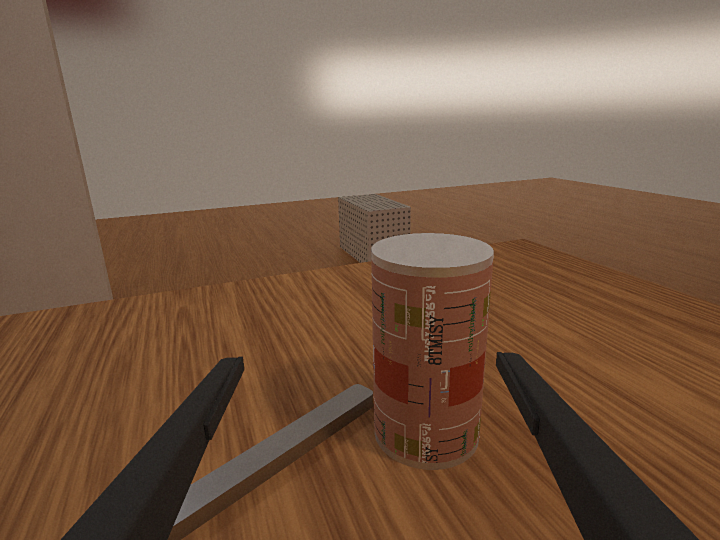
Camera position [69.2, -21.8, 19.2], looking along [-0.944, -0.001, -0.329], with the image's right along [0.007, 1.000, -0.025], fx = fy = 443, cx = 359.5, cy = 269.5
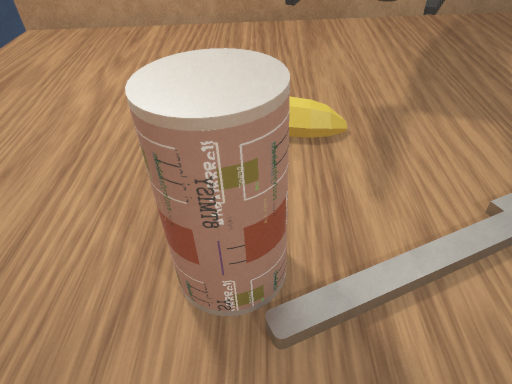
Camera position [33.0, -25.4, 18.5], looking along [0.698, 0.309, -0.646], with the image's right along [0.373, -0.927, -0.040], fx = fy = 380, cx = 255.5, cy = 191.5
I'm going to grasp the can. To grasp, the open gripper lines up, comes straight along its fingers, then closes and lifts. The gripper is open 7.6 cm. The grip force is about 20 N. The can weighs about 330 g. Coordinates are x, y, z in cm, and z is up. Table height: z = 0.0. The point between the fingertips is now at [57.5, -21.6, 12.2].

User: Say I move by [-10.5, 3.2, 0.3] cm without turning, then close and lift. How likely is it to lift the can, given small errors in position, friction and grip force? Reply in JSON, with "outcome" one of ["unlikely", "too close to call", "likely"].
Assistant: {"outcome": "too close to call"}

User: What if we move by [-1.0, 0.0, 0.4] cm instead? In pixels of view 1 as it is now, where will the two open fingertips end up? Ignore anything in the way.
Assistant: [249, 336] and [486, 332]

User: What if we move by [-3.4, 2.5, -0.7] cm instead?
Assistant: [332, 330] and [533, 326]

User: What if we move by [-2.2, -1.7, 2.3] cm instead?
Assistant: [201, 267] and [430, 262]

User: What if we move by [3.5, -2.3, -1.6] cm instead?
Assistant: [122, 499] and [438, 495]
